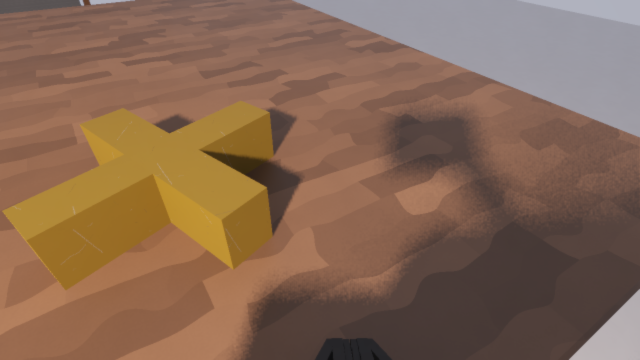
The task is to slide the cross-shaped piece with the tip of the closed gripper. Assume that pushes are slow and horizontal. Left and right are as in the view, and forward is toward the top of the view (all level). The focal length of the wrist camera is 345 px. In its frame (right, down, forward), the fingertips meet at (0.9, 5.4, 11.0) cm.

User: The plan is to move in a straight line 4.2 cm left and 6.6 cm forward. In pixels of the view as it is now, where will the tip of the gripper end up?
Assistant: (249, 206)

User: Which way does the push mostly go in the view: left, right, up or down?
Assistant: up

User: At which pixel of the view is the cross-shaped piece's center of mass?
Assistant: (170, 177)

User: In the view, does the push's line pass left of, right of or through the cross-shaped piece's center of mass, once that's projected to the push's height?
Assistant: Right of it

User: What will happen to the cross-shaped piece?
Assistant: It slides, and turns counterclockwise by about 10° (seen from above).

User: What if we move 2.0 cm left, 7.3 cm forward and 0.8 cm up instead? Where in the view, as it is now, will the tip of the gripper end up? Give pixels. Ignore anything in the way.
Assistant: (296, 185)
